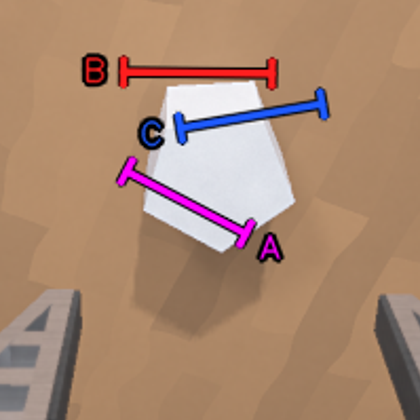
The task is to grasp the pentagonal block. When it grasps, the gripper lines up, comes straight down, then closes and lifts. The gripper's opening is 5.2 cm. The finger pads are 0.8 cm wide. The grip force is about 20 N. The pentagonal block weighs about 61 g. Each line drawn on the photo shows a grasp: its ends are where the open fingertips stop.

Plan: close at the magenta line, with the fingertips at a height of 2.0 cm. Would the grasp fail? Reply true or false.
false
